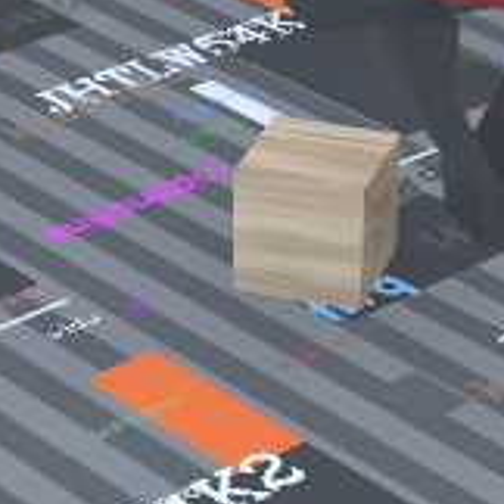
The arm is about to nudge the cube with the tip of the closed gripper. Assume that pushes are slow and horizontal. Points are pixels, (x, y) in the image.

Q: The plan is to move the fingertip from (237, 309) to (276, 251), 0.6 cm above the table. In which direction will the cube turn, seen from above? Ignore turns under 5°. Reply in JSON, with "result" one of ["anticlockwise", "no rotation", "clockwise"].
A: {"result": "clockwise"}
